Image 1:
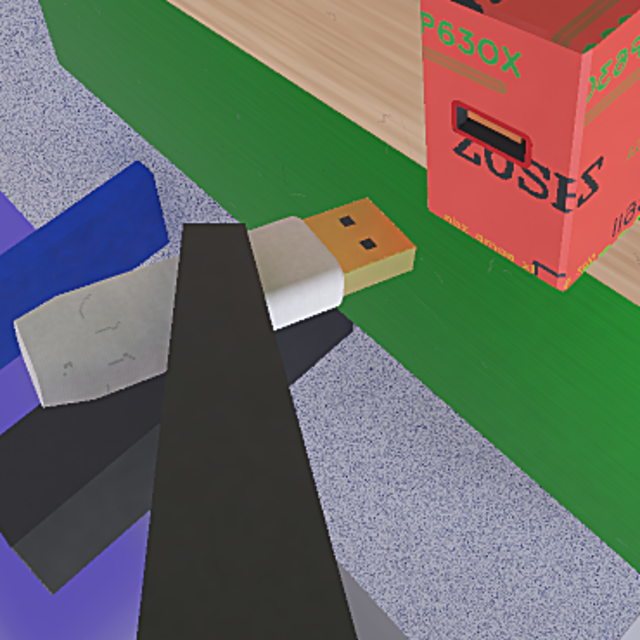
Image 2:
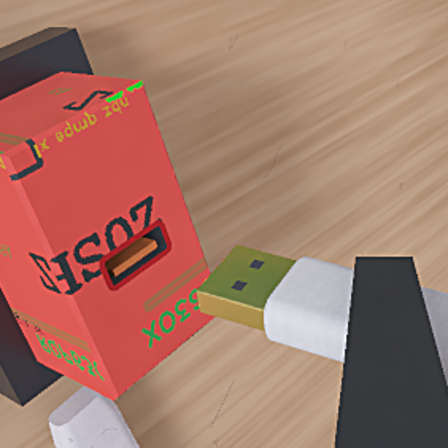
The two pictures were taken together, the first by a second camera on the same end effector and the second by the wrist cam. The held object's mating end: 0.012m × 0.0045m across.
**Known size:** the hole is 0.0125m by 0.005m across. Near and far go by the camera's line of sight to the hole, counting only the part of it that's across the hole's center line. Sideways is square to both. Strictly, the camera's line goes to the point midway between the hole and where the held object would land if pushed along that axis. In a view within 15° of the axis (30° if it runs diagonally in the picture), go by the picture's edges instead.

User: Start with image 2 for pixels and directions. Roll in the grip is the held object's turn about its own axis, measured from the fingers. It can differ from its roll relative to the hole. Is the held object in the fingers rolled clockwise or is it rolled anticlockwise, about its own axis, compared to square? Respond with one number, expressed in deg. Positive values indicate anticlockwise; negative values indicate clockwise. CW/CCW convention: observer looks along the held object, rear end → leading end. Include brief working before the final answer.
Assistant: Across its leading end, its midline runs from (197, 301) to (238, 254)
Square in the fingers, that would run from (197, 301) to (238, 254)
So it's rolled about 0°
=> 0
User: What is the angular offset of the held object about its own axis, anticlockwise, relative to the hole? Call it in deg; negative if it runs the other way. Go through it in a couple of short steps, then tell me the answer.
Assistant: Across its leading end, its midline runs from (197, 301) to (238, 254)
Matched to the hole, that would run from (196, 301) to (238, 254)
So it's rolled about 0°
=> 0
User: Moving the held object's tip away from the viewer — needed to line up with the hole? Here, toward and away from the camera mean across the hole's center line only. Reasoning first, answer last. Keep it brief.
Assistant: Image 2: leading end at (218, 277), hole at (136, 254)
Image 1: leading end at (390, 232), hole at (490, 133)
Let g be the gap along the axis, d the offset away from image 2's camera, and s the offset downward in image 2
s ≈ -0.6 mm
In image 2 it looks 12.8 mm out along the axis: 0.62 g + 0.79 d = 12.8
In image 1 it looks 19.5 mm out along the axis: 0.81 g - 0.15 d - 0.56 s = 19.5
Solving: g = 23.3 mm, d = -2.1 mm
=> Yes
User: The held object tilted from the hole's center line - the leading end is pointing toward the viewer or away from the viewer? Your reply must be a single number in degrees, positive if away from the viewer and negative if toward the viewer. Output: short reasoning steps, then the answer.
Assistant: If it were straight, the held object would be seen about 44° from end-on
It's seen about 61° from end-on
Its rear end leans 61 - 44 = 17° away from the viewer, so its leading end points toward the viewer
=> -17
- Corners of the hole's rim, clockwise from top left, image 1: (456, 104), (526, 139), (524, 163), (456, 128)
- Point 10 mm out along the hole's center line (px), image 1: (446, 170)
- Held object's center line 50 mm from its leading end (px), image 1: (55, 353)
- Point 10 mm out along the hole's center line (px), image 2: (172, 266)
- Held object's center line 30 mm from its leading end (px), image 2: (396, 327)
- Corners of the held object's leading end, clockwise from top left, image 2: (236, 243), (239, 265), (199, 312), (194, 290)
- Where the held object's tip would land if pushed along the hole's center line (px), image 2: (129, 248)
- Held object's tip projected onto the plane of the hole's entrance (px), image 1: (494, 144)
